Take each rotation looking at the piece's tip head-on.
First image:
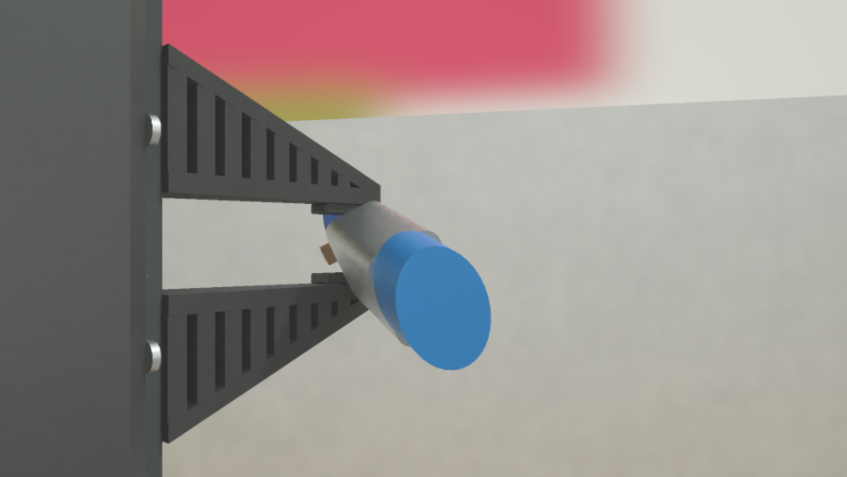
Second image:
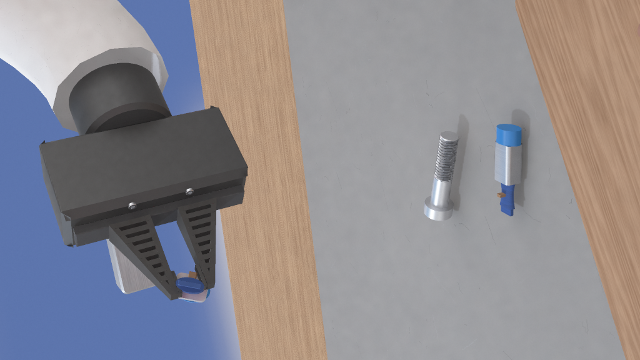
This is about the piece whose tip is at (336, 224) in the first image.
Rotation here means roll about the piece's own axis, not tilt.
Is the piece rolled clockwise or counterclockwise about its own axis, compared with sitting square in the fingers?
clockwise

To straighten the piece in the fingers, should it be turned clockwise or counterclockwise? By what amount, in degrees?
28.1 degrees counterclockwise
